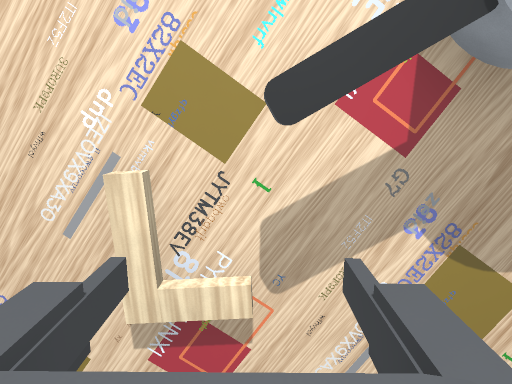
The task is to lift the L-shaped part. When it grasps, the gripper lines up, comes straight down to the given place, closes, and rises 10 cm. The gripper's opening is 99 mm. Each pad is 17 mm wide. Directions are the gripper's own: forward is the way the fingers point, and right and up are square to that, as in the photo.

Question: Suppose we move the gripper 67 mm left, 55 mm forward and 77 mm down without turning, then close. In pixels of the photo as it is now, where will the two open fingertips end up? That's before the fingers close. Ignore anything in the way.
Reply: (72, 340) and (217, 341)

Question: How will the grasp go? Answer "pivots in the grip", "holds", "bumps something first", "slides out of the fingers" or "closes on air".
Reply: closes on air
